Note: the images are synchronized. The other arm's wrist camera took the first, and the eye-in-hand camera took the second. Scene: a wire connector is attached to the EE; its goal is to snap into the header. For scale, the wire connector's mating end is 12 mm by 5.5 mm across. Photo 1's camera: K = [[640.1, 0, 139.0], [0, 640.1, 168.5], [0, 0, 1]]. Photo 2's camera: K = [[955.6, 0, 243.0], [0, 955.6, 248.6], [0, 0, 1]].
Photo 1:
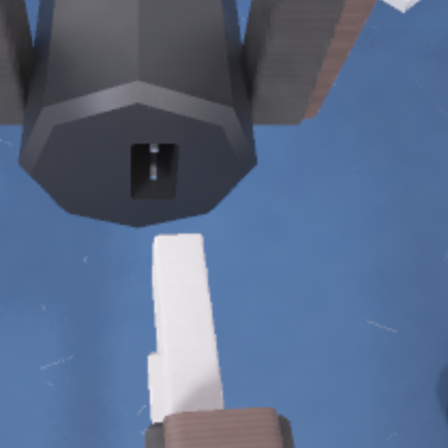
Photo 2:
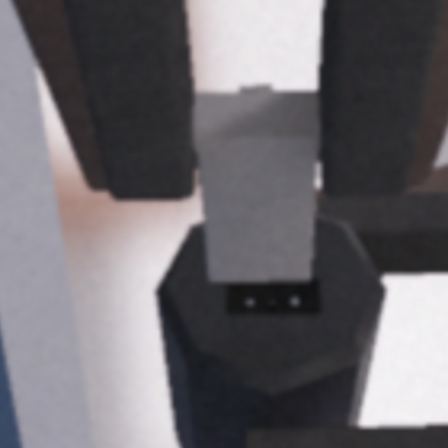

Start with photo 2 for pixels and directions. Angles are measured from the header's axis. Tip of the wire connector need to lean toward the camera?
Yes

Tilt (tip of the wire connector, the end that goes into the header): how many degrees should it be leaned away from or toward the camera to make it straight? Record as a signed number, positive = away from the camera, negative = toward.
-4°

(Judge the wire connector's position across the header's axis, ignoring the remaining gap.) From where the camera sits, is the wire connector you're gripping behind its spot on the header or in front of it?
In front

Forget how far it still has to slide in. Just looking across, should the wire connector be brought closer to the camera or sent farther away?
farther away

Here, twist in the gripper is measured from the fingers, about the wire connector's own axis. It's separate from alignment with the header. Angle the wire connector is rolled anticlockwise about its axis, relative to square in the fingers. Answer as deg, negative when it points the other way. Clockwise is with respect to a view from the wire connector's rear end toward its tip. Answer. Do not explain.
0

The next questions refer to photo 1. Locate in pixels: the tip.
(175, 256)

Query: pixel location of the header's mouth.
(154, 173)

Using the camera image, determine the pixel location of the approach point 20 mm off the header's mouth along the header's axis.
(156, 320)

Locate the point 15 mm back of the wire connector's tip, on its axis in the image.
(188, 381)

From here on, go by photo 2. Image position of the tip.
(259, 262)

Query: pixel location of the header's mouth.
(273, 296)

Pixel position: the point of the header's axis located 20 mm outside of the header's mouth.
(276, 198)

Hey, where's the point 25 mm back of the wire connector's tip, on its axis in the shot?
(256, 127)

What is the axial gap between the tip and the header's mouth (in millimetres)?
11 mm

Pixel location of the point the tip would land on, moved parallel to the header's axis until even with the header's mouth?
(258, 312)

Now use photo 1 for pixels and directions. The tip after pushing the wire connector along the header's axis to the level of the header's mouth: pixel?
(172, 182)

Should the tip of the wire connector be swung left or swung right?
It should be swung right.
